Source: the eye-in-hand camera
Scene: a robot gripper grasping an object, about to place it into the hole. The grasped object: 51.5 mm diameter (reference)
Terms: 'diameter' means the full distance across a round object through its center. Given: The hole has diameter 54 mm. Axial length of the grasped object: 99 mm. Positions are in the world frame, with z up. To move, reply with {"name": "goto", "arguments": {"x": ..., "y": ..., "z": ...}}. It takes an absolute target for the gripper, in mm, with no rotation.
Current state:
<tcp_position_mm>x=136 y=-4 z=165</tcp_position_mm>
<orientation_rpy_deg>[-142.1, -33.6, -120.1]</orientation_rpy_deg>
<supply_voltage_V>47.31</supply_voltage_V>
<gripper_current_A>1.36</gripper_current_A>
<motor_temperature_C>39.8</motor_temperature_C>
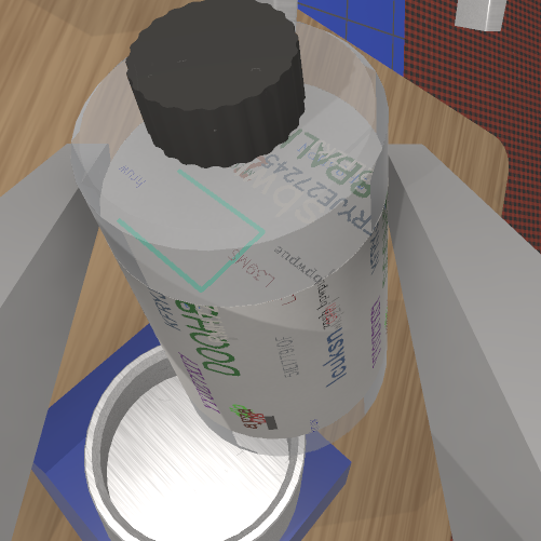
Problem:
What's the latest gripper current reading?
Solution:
1.36 A
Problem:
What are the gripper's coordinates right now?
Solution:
x=136 y=-4 z=165
